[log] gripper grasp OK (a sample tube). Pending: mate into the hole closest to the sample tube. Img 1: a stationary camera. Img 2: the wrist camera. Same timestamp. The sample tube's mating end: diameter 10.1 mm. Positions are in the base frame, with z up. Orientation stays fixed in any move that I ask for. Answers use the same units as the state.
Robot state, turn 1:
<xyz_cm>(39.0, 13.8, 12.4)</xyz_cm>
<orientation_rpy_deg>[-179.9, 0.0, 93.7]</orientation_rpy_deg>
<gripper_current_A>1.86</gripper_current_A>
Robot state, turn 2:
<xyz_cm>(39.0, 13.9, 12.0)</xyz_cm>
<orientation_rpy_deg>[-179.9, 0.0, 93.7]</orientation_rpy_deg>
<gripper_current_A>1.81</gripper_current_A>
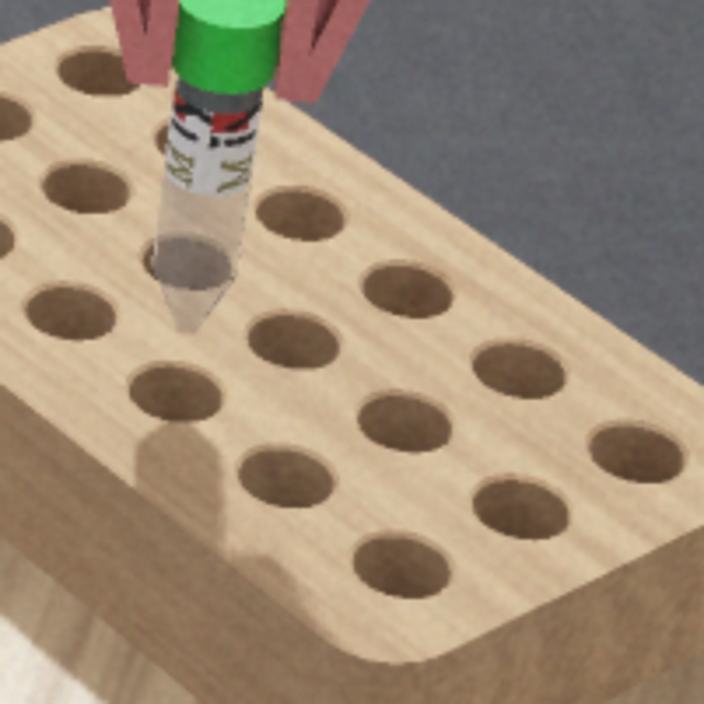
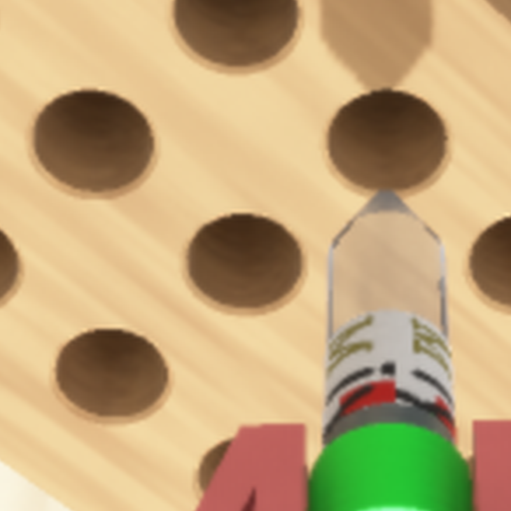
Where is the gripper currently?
(39.0, 13.9, 12.0)
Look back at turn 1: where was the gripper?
(39.0, 13.8, 12.4)
